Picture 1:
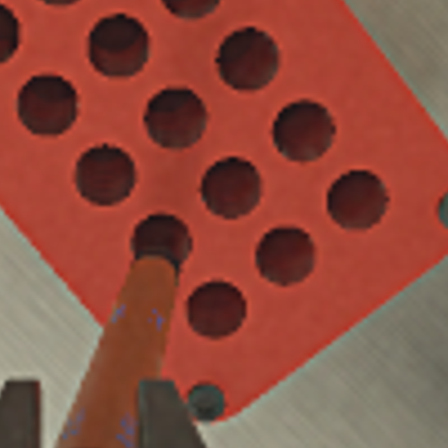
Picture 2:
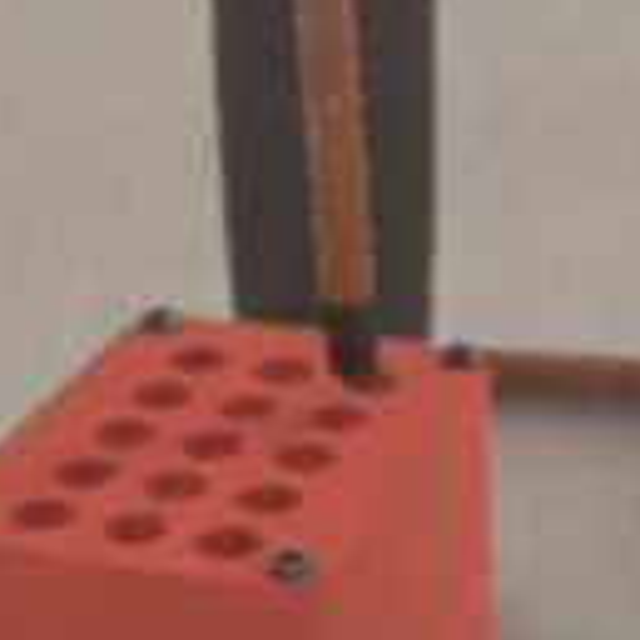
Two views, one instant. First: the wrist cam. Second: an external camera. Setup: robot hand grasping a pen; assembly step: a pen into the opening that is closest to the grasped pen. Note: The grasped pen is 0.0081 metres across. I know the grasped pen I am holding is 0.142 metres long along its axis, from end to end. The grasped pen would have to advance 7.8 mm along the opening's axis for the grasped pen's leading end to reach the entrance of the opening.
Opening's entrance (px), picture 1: (161, 243)
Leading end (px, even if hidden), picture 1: (156, 269)
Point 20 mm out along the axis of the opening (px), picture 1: (167, 272)
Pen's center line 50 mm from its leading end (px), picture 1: (139, 323)
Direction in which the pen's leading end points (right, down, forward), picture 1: [0.09, -0.20, 0.98]
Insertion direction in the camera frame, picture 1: [0.00, -0.30, 0.95]
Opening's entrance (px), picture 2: (337, 418)
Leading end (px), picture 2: (353, 371)
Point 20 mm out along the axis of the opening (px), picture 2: (333, 298)
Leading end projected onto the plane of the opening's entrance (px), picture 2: (354, 417)
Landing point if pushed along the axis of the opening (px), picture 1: (154, 258)
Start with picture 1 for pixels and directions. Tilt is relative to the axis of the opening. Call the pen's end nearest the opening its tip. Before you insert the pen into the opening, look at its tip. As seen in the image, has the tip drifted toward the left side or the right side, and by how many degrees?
The right side, 4.9 degrees
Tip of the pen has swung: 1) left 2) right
2
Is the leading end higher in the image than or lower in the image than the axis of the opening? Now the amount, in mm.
Lower, 2 mm
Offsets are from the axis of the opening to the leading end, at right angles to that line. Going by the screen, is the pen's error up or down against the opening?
The error is down on the screen.
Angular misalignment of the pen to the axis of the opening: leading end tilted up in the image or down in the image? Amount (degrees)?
Down, 5.7°
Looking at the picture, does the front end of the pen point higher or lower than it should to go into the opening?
lower
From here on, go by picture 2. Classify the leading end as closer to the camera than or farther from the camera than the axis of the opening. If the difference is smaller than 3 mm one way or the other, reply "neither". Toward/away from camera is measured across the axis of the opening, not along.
neither
